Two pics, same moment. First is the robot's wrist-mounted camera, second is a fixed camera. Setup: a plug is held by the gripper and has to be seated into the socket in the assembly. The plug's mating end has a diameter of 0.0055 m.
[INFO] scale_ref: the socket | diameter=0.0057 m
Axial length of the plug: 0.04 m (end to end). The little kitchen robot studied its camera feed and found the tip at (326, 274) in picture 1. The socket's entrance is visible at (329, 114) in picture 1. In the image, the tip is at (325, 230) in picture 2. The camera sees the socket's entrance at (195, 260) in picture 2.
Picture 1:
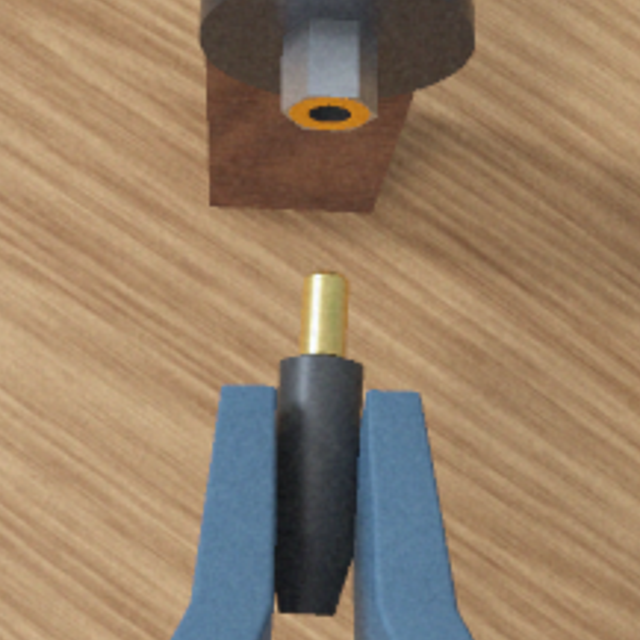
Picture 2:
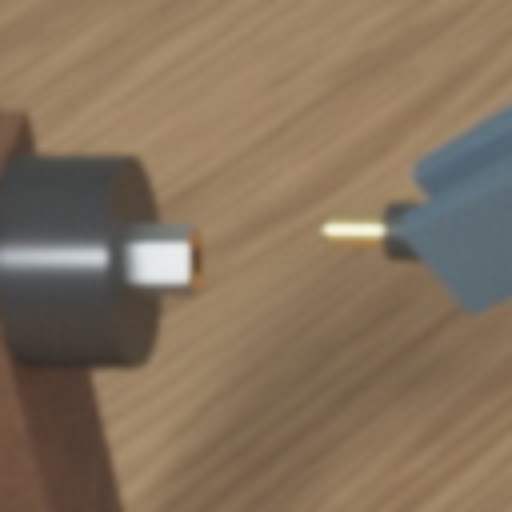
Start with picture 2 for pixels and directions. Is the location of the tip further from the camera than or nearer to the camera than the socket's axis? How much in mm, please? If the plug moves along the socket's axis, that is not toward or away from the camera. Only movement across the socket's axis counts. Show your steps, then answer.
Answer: Picture 2: tip at (325, 230), socket at (195, 260)
Picture 1: tip at (326, 274), socket at (329, 114)
Let g be the gap along the axis, d the offset away from picture 2's camera, and s the offset downward in picture 2
s ≈ -5.1 mm
In picture 2 it looks 22.0 mm out along the axis: 0.97 g + 0.25 d = 22.0
In picture 1 it looks 0.0 mm across the axis (right is positive): 0.78 d - 0.63 s = 0.0
Solving: g = 23.7 mm, d = -4.1 mm
Answer: Nearer, 4.1 mm
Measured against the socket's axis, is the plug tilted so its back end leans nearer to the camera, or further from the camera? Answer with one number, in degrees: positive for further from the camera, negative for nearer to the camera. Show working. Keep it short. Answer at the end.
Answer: If it were straight, the plug would be seen about 78° from end-on
It's seen about 77° from end-on
Its back end leans 78 - 77 = 1° nearer to the camera, so its tip points further from the camera
Answer: -1
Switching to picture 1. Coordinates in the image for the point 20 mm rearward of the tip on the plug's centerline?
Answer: (317, 441)
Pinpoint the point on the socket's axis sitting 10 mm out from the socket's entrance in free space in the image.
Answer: (328, 185)
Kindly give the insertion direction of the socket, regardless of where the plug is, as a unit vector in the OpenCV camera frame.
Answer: [0.04, -0.99, 0.14]
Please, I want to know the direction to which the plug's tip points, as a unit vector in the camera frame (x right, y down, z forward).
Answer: [0.07, -0.99, 0.15]
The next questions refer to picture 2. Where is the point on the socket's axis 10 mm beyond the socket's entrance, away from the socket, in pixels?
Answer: (252, 260)
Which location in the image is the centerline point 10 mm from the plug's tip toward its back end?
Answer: (383, 231)
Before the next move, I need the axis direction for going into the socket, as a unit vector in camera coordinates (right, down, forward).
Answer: [-1.00, -0.01, 0.06]
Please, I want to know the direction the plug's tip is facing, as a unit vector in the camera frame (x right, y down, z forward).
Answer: [-1.00, -0.03, 0.08]
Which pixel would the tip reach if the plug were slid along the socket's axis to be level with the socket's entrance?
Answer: (188, 230)
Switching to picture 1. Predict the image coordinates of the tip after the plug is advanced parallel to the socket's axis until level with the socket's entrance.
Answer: (329, 92)
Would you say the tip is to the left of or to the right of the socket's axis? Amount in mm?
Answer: 0.0 mm
